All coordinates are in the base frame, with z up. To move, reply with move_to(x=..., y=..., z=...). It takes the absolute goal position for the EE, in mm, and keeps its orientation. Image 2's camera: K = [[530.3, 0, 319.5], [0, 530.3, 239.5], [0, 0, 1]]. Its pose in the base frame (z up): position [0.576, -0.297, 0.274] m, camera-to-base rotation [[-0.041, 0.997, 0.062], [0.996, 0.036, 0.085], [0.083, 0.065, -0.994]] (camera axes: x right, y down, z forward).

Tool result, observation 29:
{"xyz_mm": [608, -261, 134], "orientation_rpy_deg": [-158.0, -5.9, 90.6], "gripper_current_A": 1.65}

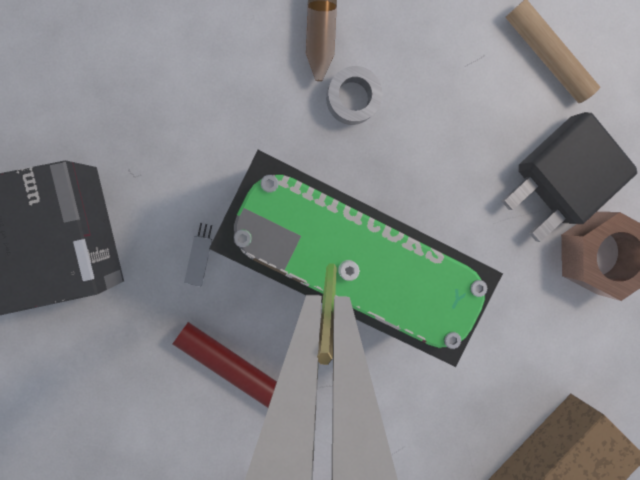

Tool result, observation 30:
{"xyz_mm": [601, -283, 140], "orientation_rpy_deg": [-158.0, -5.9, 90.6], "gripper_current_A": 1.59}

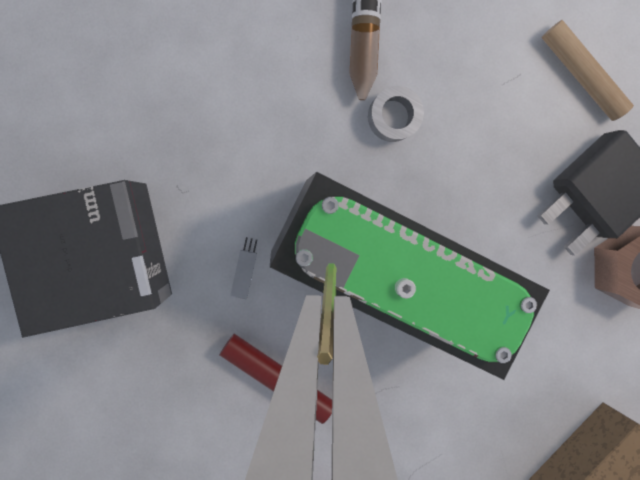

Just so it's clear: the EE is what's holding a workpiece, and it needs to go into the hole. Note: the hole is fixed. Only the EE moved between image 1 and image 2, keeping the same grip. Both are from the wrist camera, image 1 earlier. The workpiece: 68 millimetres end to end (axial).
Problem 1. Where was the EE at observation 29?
[608, -261, 134]

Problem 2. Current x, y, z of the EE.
[601, -283, 140]
